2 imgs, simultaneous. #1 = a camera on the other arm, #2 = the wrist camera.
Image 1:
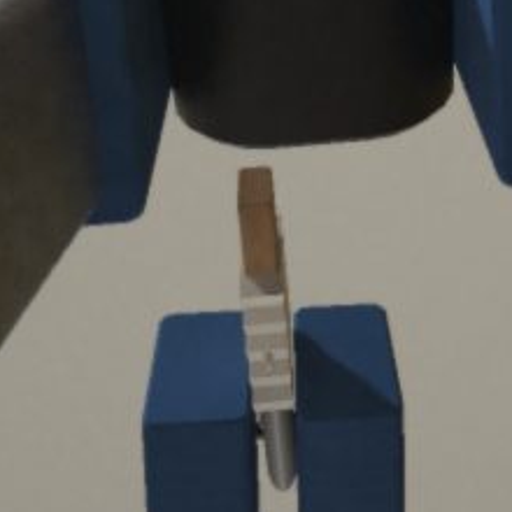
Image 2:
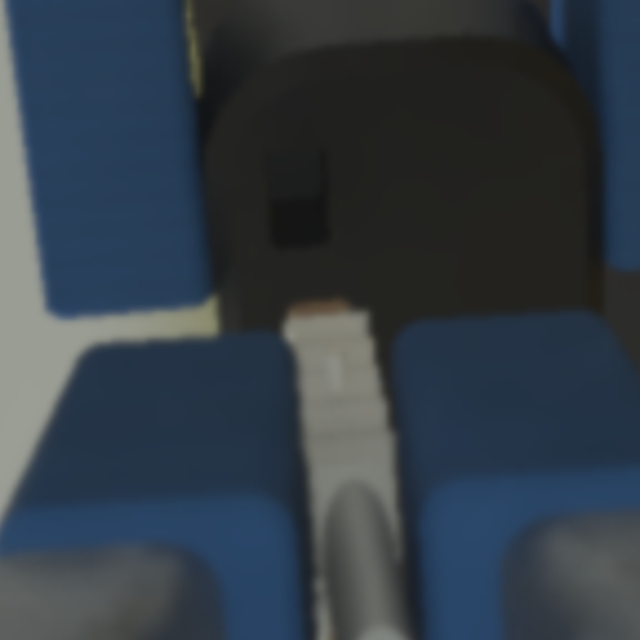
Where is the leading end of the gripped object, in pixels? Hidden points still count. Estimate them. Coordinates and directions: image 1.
[254, 185]

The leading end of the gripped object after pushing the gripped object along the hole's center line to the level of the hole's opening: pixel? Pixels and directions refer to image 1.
[243, 75]

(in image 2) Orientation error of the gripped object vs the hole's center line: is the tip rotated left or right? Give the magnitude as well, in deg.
0°

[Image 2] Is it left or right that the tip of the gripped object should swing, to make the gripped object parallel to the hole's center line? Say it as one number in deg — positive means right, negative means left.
0

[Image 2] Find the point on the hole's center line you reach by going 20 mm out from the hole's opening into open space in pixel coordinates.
[323, 334]

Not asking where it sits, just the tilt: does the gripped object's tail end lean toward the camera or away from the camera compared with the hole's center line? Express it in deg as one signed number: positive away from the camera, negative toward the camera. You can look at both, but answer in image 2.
0

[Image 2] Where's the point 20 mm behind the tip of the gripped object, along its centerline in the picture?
[351, 517]

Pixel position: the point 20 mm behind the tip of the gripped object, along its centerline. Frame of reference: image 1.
[270, 335]

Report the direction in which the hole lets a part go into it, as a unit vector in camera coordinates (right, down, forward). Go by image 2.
[-0.14, -0.51, 0.85]

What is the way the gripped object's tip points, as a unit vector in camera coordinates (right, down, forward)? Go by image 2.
[-0.14, -0.51, 0.85]

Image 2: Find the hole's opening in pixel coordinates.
[299, 200]

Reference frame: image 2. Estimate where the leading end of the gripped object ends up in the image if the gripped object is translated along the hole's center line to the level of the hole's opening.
[306, 262]

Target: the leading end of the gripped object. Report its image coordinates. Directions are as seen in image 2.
[322, 348]

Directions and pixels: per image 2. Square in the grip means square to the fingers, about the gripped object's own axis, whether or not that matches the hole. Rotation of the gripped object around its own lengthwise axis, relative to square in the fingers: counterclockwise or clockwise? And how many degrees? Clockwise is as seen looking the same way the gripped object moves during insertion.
0°

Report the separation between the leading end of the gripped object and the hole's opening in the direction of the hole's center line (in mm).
12.9 mm

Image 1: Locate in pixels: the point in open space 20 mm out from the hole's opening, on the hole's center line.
[258, 269]

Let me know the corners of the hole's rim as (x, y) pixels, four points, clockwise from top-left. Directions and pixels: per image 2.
[263, 152], [326, 147], [333, 246], [272, 252]

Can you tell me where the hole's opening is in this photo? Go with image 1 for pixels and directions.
[240, 100]

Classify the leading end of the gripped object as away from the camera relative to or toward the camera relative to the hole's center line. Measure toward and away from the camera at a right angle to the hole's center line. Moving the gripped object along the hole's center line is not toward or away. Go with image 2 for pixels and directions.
Away
